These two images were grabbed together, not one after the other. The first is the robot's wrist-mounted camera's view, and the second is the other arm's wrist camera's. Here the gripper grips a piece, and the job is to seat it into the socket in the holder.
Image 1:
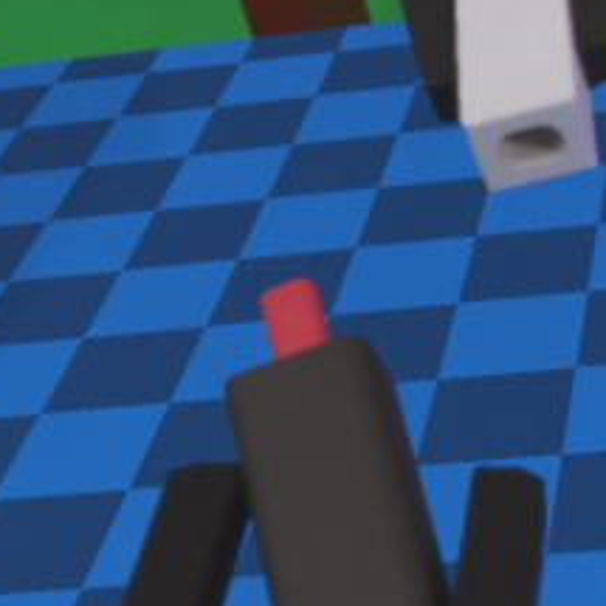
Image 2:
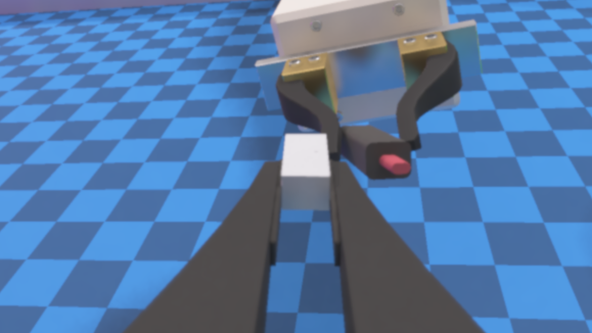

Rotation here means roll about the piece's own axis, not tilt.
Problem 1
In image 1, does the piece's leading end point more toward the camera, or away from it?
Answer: away
